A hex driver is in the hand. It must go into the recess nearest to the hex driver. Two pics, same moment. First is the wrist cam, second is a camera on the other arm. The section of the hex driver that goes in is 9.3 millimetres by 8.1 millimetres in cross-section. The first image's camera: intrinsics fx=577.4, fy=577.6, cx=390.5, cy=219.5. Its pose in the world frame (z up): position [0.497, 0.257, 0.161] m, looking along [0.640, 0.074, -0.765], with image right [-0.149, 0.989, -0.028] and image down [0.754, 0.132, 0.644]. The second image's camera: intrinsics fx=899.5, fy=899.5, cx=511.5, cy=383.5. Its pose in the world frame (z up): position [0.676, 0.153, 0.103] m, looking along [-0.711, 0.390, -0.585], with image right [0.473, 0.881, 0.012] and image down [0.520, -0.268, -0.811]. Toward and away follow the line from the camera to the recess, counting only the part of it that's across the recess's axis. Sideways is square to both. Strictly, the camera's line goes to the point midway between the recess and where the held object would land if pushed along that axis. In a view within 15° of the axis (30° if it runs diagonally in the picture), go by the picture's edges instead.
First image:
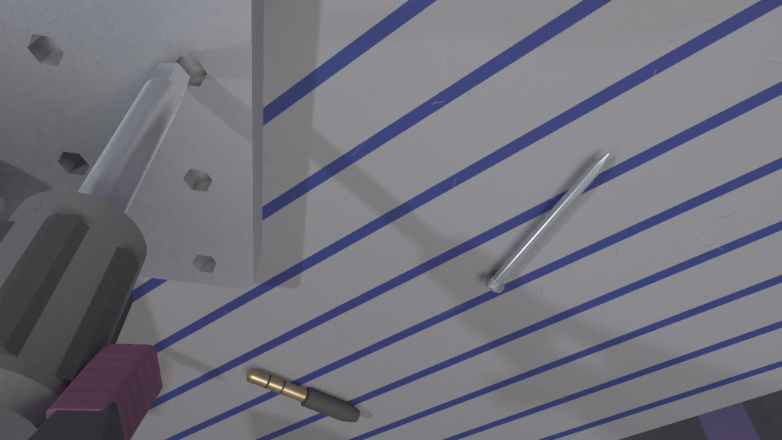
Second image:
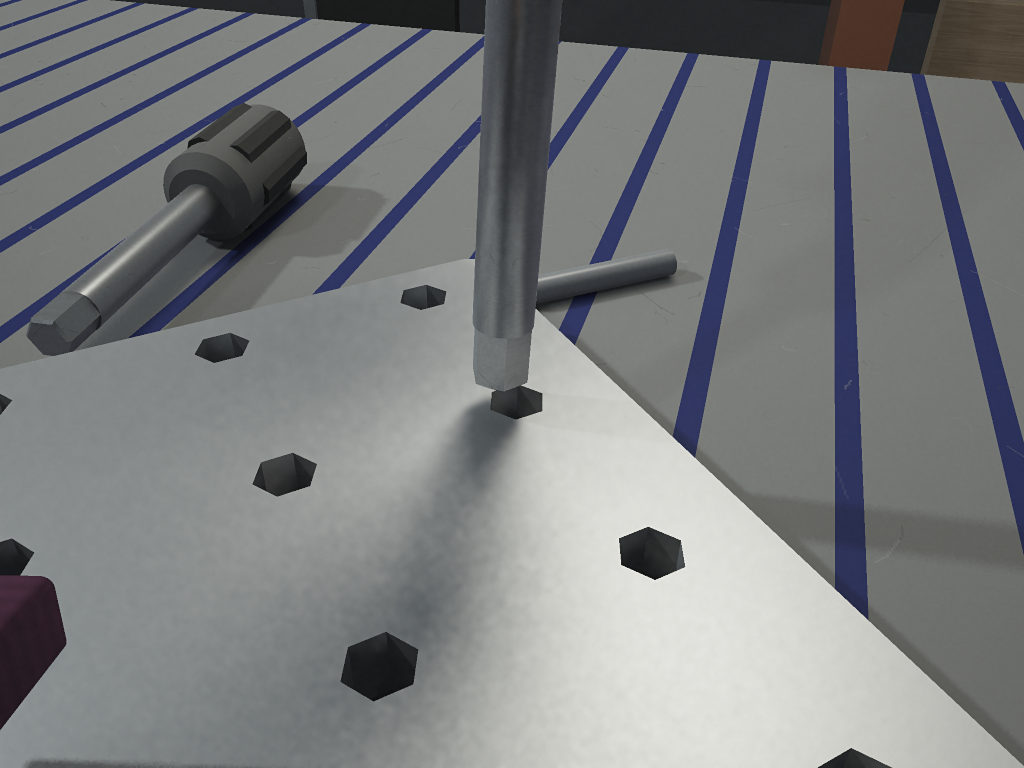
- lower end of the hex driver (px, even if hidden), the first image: (173, 76)
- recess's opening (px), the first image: (189, 71)
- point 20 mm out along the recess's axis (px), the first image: (165, 108)
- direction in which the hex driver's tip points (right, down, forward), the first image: [-0.03, -0.65, 0.76]
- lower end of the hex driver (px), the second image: (499, 377)
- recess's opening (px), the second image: (516, 401)
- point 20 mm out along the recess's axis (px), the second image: (518, 293)
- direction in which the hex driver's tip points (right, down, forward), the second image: [-0.06, 0.83, 0.56]
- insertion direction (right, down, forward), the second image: [-0.01, 0.81, 0.59]
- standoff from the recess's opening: 5.1 mm
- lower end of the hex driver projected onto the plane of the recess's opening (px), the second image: (499, 403)
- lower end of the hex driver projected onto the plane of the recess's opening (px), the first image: (179, 67)
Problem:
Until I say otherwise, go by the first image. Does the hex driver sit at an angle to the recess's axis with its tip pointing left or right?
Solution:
left
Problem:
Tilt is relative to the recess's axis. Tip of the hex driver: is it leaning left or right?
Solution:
Left.
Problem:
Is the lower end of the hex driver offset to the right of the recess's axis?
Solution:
no
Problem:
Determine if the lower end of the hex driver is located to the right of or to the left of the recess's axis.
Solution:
left
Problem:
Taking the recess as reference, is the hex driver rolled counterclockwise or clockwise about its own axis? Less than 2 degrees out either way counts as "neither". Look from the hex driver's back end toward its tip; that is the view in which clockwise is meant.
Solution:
counterclockwise
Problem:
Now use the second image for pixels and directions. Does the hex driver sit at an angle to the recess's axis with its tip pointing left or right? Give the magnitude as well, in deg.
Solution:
3 degrees left
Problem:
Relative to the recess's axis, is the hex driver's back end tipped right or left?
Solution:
right
